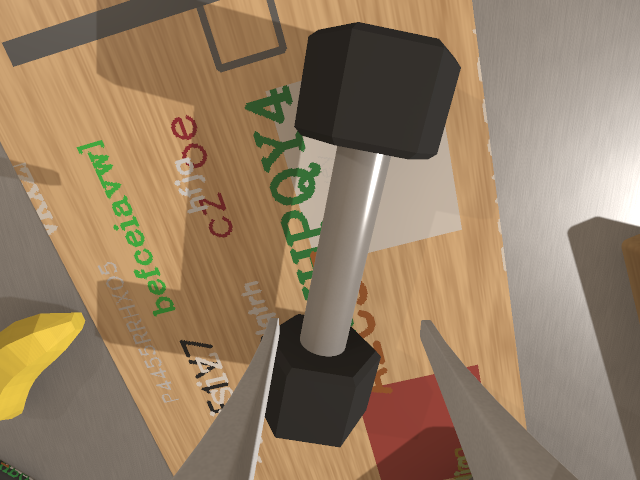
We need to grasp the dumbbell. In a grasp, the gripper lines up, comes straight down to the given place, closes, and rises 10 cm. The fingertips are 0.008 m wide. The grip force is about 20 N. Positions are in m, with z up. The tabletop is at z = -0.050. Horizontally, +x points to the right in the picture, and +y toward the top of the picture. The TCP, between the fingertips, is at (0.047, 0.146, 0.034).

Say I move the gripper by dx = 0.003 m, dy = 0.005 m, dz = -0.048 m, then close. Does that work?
No

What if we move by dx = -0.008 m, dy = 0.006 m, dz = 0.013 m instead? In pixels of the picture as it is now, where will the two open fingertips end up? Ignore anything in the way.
(247, 331) and (406, 333)

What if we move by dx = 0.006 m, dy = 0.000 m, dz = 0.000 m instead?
(297, 325) and (438, 327)

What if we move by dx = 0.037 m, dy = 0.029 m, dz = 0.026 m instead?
(411, 280) and (604, 283)

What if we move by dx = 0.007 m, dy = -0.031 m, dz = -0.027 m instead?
(303, 355) and (414, 357)
